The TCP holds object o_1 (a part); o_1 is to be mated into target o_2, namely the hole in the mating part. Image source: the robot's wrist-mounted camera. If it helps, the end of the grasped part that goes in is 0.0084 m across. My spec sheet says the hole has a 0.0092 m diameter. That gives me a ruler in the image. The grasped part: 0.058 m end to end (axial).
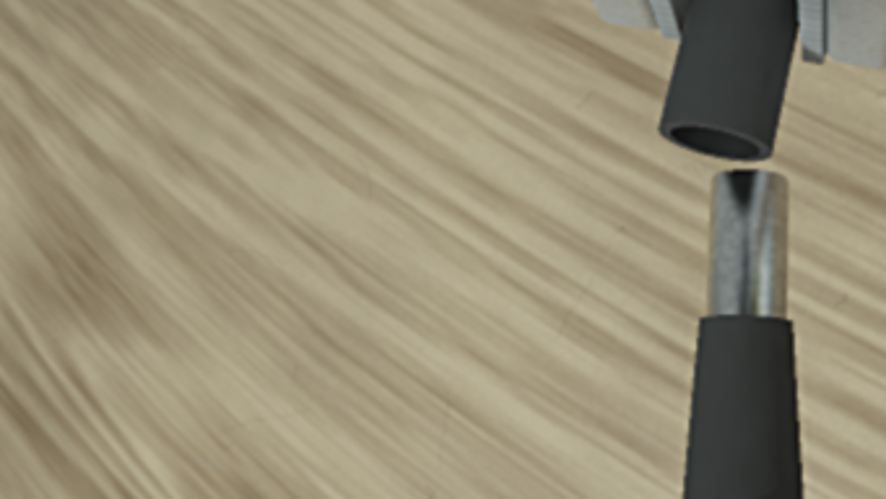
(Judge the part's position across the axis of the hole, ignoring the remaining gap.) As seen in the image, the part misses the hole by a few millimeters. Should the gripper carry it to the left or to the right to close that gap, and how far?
To the left, 4.3 mm

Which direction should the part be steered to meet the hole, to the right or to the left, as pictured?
It should be steered to the left.

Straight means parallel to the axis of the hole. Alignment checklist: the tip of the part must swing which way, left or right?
right

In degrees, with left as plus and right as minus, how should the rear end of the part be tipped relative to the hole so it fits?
+10°

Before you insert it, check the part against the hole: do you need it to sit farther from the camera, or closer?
Closer

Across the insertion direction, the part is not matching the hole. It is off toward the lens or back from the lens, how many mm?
Back from the lens, 7.9 mm.

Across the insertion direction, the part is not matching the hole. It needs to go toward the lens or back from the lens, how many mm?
Toward the lens, 7.9 mm.
